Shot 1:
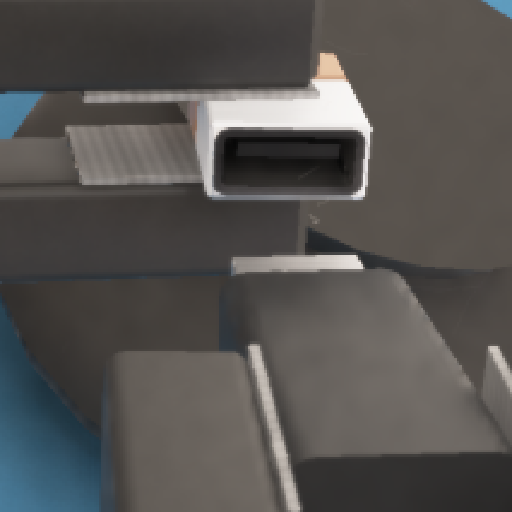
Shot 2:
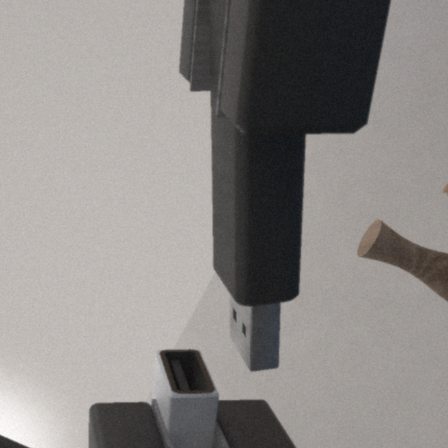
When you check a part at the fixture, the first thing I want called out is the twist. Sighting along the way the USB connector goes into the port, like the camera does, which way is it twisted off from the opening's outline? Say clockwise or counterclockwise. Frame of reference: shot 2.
counterclockwise
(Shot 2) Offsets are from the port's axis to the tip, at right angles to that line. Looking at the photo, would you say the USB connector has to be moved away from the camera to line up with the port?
No
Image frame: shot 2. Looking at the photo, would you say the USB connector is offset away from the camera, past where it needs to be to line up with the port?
Yes
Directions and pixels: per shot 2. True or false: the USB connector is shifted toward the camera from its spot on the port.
False
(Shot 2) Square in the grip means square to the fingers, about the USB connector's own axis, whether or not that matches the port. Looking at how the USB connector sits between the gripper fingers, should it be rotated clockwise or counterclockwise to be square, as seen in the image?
Clockwise
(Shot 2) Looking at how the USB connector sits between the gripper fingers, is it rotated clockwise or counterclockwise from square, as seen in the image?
Counterclockwise
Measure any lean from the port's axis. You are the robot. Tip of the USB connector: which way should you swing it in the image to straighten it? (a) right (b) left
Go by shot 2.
b
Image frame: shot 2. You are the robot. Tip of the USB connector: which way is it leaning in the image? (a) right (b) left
a
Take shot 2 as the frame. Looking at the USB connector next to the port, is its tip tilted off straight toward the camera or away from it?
Its tip is tilted off away from the camera.
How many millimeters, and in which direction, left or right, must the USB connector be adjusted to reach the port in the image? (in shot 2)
10.1 mm, left
